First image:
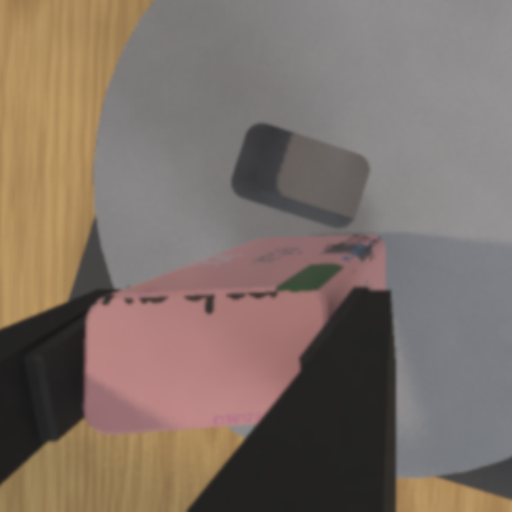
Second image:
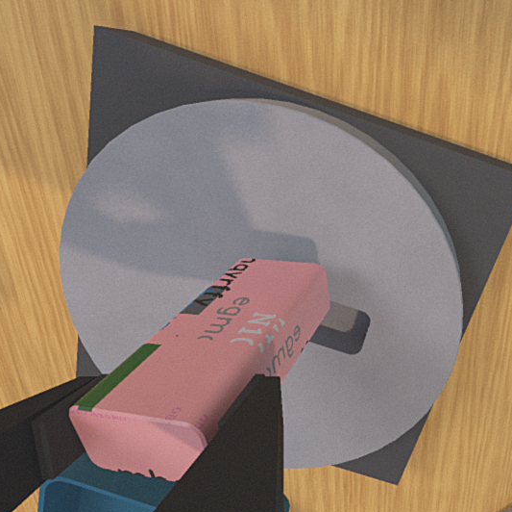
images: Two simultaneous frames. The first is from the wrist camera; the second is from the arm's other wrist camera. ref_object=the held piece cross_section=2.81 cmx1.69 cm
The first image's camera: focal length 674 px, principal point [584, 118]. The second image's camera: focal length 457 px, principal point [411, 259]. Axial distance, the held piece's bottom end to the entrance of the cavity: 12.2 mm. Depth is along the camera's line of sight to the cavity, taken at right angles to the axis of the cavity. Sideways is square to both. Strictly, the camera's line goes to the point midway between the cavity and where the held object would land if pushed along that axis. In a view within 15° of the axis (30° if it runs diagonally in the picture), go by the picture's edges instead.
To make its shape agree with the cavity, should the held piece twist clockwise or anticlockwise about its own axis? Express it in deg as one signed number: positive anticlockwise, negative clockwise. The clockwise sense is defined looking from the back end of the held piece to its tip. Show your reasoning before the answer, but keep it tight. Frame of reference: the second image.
Across its tip, its midline runs from [243, 281] to [327, 288]
Matched to the cavity, that would run from [242, 269] to [326, 301]
So it's rolled about 19° anticlockwise
Answer: -19
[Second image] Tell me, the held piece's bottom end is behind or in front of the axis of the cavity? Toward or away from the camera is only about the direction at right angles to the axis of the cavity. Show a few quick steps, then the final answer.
The second image: tip at [284, 285], cavity at [324, 323]
The first image: tip at [317, 275], cavity at [300, 175]
Let g be the gap along the axis, d the offset away from the second image's camera, and s the offset to the right in the second image
s ≈ -17.1 mm
In the second image it looks -5.3 mm out along the axis: 0.54 g + 0.84 d + 0.08 s = -5.3
In the first image it looks 3.4 mm out along the axis: 0.37 g - 0.72 d + 0.59 s = 3.4
Solving: g = 12.1 mm, d = -12.5 mm
Answer: in front
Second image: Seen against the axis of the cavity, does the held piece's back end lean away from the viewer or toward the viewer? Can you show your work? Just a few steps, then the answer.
Tip at [284, 285]
50 mm back along its center line: [177, 407]
If it were straight, that would be at [202, 391]
The difference has a component of 28.8 px away from the viewer
At about 3.77 px/mm, that's 28.8 / 3.77 = 7.6 mm
Its back end leans asin(7.6 / 50) = 9° that way, so its tip points toward the viewer
Answer: away
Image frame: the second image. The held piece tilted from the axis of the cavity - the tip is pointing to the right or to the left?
right
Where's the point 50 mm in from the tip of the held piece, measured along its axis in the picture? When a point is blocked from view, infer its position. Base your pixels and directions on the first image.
[236, 337]
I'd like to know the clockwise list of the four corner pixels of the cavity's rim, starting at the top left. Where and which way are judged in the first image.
[250, 118], [374, 158], [350, 232], [226, 193]
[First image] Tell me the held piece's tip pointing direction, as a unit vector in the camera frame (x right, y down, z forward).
[-0.17, 0.06, 0.98]
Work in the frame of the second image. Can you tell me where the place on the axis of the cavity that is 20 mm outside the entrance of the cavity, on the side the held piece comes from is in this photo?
[308, 356]
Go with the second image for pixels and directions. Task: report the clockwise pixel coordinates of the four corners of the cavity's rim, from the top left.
[289, 287], [373, 314], [358, 357], [278, 331]
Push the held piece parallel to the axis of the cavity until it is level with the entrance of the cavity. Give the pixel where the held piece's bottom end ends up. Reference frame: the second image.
[296, 269]
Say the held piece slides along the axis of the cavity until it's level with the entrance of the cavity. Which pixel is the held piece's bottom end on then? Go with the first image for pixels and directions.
[336, 261]
